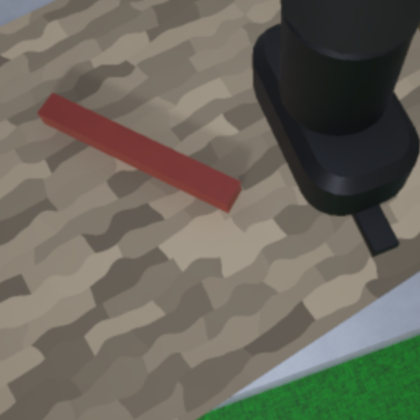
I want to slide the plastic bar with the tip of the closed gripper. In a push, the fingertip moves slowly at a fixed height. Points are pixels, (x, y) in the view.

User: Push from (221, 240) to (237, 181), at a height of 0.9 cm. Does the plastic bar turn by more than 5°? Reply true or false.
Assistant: true
